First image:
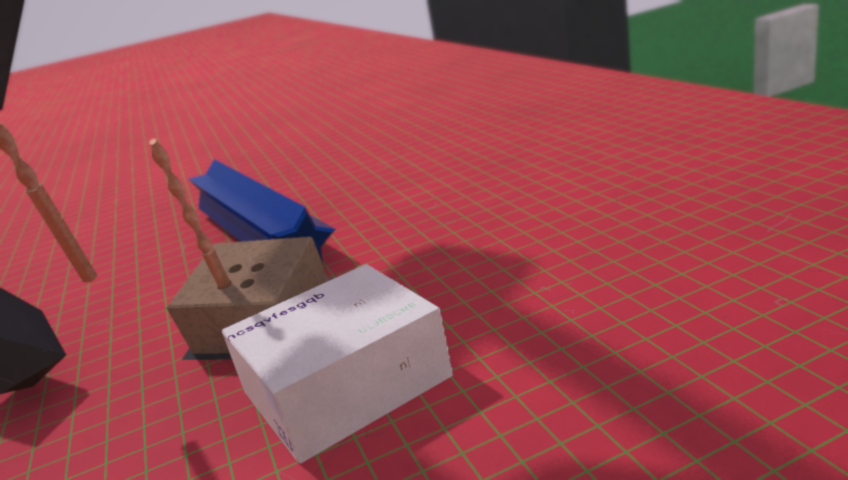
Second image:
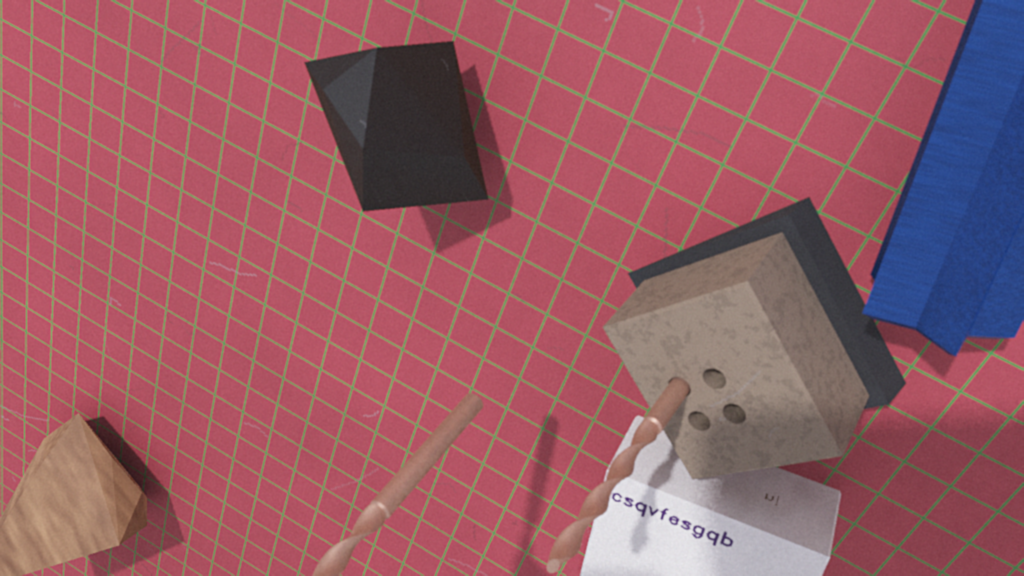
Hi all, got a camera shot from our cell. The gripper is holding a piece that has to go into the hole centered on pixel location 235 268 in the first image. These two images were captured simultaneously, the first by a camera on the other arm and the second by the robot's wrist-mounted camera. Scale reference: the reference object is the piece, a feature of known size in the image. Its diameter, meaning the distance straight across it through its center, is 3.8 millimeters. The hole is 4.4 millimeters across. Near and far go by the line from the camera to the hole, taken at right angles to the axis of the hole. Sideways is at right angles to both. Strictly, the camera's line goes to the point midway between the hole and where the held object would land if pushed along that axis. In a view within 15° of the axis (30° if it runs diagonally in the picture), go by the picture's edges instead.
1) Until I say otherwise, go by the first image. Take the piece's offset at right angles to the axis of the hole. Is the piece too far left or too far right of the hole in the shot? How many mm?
Left, 34.7 mm
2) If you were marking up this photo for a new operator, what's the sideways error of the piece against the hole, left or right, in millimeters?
Left, 34.7 mm
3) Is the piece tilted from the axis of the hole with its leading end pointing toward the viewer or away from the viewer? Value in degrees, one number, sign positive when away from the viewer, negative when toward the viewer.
4
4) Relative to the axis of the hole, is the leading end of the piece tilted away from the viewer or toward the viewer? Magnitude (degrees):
away, 4°
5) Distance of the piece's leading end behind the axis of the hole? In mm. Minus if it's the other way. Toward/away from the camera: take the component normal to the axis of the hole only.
-9.8
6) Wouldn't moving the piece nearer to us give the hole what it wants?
No
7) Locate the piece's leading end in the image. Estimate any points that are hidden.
(90, 278)
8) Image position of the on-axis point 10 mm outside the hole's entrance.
(222, 242)
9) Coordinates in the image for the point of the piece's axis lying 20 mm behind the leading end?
(51, 216)
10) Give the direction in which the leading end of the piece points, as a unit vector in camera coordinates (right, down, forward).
[0.17, 0.78, 0.60]
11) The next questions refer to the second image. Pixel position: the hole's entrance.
(714, 378)
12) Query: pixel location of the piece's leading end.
(475, 400)
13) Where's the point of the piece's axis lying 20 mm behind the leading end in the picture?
(410, 475)
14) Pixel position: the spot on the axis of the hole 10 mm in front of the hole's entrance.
(693, 410)
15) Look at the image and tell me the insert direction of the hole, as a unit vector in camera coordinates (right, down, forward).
[0.51, -0.47, 0.71]
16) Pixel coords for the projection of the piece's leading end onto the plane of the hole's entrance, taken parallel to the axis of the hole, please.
(538, 335)
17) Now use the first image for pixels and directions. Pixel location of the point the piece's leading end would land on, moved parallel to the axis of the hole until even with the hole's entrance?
(131, 342)
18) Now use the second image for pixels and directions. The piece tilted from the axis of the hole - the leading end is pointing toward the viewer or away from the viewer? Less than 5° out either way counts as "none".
none
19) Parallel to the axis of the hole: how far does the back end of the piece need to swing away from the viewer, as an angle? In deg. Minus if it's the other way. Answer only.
-4
